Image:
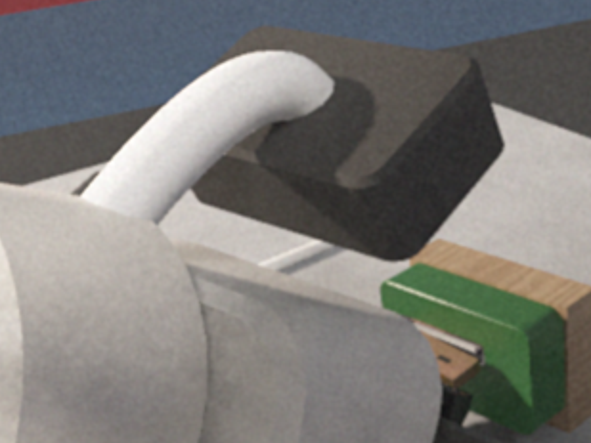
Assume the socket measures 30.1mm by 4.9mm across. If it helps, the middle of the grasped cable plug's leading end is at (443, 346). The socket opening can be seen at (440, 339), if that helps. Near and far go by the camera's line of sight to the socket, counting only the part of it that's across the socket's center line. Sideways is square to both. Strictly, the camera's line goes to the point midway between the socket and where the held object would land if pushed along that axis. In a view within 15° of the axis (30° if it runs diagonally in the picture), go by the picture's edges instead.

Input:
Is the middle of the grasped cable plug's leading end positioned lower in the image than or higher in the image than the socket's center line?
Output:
lower
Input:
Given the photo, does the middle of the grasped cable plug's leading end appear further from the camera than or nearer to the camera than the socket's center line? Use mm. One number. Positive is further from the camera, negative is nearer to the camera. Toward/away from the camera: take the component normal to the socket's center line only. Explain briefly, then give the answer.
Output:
Leading end at (443, 346), socket at (440, 339)
Gap along the axis ≈ 1.7 mm
Pushed straight in, it lands at (447, 343)
Its miss has a component of 3.1 px nearer to the camera
Scale that way ≈ 2.19 px/mm
Offset = 3.1 / 2.19 = 1.4 mm
=> -1.4
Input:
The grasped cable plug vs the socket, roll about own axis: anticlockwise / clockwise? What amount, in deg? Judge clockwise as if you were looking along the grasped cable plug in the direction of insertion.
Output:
clockwise, 1°
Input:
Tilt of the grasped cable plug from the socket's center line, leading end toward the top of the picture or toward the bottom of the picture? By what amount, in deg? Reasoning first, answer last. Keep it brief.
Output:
Leading end at (443, 346)
10 mm back along its center line: (417, 365)
If it were straight, that would be at (419, 362)
The difference has a component of 1.8 px toward the bottom of the picture
At about 3.67 px/mm, that's 1.8 / 3.67 = 0.5 mm
Its tail end leans asin(0.5 / 10) = 3° that way, so its leading end points toward the top of the picture
=> up, 3°
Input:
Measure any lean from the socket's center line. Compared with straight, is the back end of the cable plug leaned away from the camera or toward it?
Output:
Away from the camera
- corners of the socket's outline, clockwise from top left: (401, 316), (481, 347), (482, 363), (403, 331)
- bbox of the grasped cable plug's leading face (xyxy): [407, 323, 482, 371]
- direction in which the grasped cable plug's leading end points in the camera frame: [0.72, -0.52, 0.46]
